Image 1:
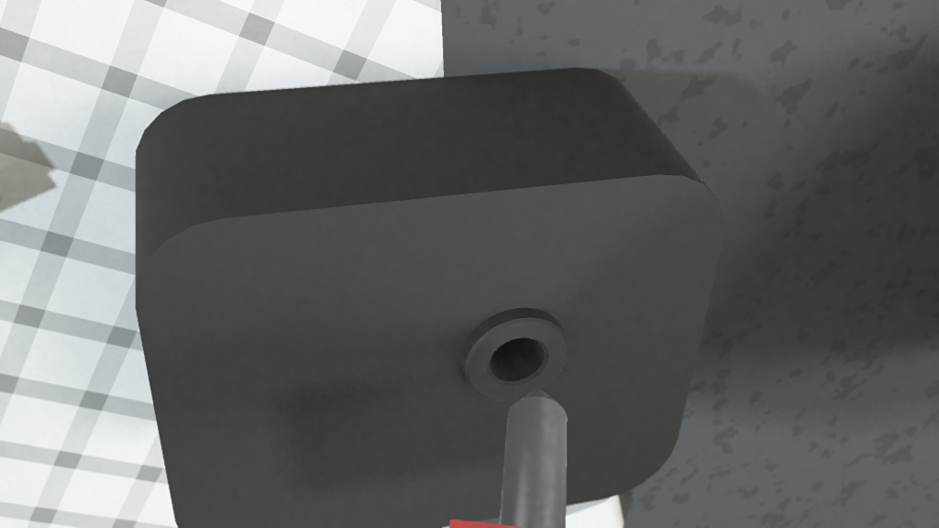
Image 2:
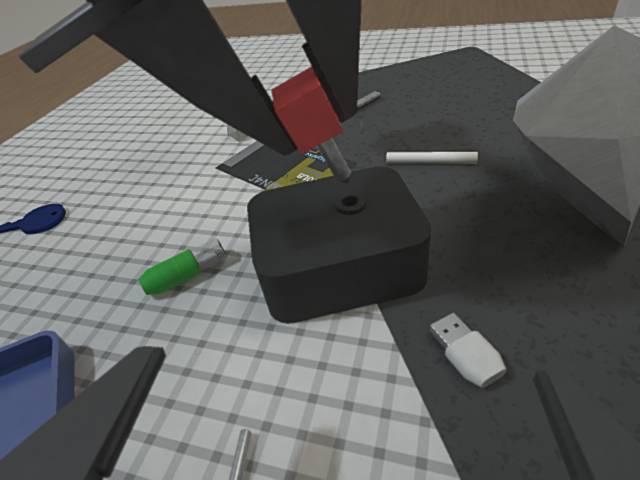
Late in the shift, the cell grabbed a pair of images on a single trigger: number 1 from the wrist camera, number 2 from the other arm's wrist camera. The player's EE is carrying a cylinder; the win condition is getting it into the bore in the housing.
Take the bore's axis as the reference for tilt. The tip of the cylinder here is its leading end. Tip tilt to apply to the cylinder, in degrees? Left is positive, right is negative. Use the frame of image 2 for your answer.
+18.7°

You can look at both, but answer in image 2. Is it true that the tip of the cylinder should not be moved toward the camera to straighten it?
No

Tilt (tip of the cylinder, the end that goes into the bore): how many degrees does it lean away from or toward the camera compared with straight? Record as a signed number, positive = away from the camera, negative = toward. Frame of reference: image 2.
4.6°

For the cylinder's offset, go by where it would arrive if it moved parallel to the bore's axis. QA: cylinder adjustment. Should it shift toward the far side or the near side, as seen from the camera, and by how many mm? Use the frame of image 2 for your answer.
Near side, 2.2 mm

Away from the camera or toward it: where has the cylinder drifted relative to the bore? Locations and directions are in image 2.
Away from it

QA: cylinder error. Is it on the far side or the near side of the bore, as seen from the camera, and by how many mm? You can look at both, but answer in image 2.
Far side, 2.2 mm
